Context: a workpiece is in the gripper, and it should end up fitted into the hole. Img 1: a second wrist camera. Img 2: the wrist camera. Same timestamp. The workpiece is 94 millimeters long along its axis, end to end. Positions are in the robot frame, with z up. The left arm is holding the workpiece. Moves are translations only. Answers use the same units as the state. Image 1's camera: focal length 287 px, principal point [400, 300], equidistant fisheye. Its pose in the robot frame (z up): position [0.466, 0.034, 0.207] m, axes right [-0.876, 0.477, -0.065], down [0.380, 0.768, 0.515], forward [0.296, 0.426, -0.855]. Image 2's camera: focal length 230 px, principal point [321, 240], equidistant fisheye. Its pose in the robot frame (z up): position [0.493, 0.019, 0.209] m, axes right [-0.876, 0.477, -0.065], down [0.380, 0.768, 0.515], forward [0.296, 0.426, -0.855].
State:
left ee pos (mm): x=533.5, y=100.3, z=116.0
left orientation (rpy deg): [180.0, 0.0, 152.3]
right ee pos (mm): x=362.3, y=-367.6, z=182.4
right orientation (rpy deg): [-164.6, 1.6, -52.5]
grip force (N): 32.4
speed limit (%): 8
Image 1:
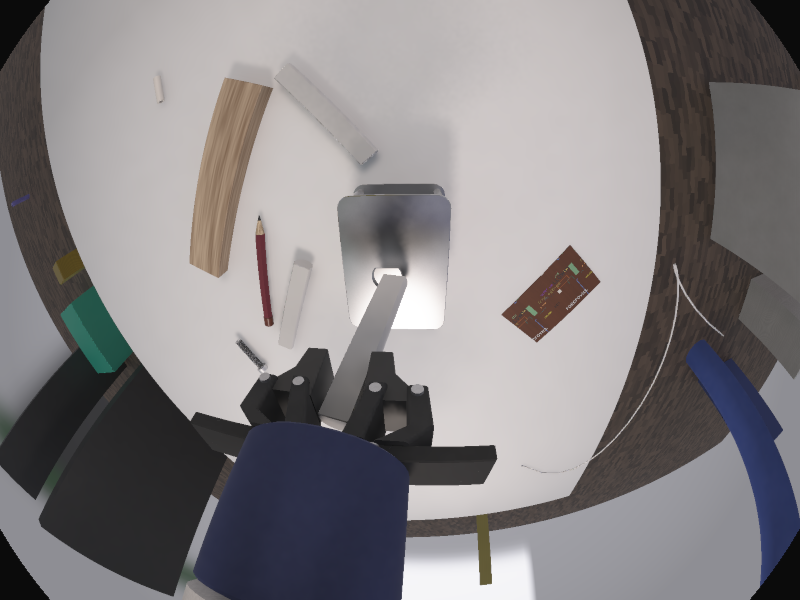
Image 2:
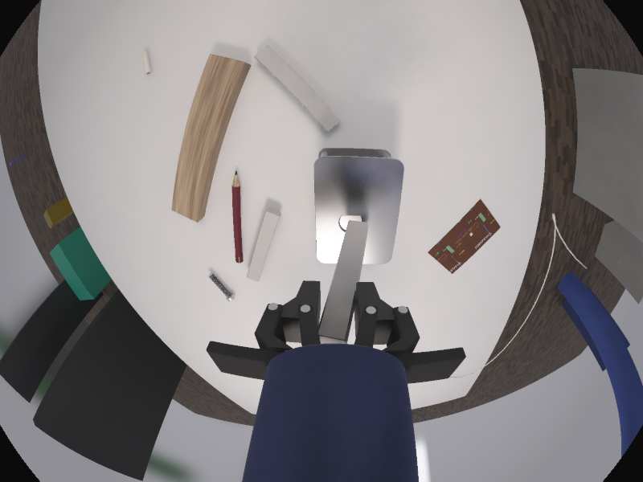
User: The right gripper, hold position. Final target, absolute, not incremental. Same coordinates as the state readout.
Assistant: x=362.3, y=-367.6, z=182.4
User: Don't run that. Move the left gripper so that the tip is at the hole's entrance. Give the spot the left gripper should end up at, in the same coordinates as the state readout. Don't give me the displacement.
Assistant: x=538.1, y=98.0, z=110.9
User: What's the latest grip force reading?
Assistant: 32.4 N
